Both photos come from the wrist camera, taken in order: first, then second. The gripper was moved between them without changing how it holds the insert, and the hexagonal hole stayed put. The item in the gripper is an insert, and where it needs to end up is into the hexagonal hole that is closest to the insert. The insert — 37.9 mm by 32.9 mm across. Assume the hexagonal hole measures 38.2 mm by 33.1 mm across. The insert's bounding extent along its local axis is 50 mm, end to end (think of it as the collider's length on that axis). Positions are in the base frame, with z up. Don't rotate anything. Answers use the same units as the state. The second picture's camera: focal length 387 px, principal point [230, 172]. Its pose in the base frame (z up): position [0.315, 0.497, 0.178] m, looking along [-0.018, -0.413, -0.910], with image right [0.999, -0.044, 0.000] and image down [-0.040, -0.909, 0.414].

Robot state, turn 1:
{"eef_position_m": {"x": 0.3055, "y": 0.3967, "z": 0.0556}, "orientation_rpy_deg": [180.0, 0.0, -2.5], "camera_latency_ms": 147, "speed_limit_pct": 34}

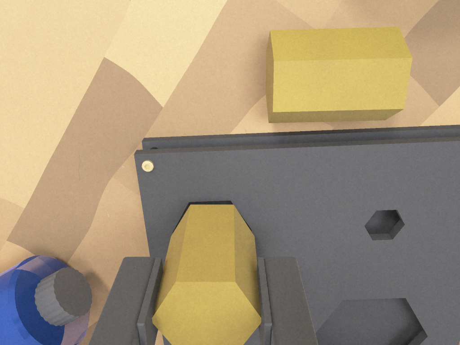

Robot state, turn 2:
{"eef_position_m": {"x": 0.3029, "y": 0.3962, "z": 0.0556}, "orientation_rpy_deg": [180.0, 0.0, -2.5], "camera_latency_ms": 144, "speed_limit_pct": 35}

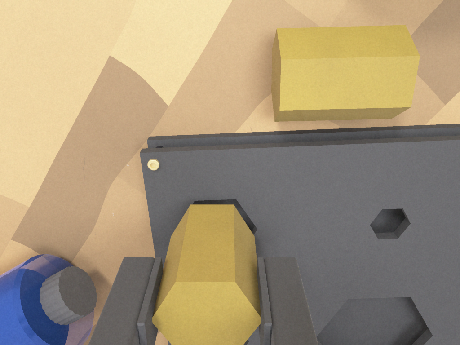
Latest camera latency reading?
144 ms
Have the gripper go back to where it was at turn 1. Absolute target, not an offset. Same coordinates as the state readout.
{"x": 0.3055, "y": 0.3967, "z": 0.0556}
